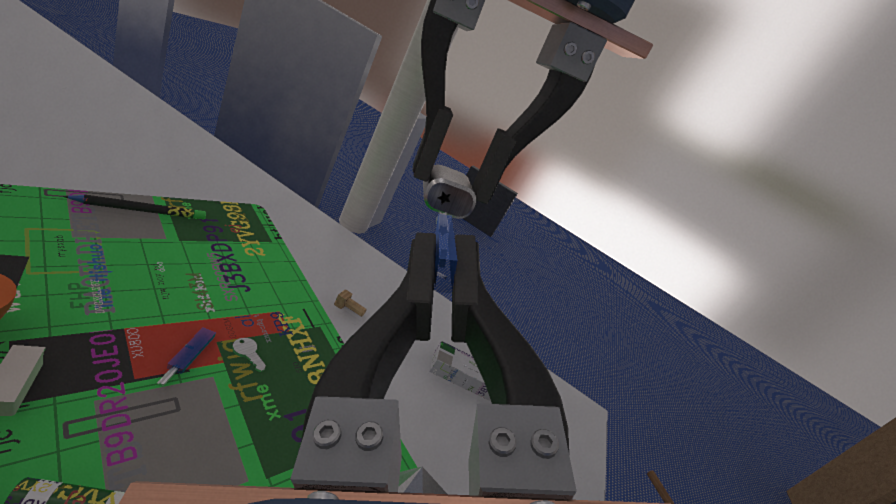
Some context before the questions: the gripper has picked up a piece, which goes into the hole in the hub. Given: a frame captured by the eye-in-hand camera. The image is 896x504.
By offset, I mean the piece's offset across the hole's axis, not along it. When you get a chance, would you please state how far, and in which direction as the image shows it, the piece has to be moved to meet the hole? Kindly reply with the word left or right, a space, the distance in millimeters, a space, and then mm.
right 2.3 mm
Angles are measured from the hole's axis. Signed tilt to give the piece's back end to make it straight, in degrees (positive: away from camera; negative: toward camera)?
+2.6°
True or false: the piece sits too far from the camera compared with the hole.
True
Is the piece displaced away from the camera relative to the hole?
Yes
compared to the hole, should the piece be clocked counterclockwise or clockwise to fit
clockwise
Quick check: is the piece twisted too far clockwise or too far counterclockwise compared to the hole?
counterclockwise
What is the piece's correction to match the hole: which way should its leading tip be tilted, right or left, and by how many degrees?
Left, 1.8 degrees
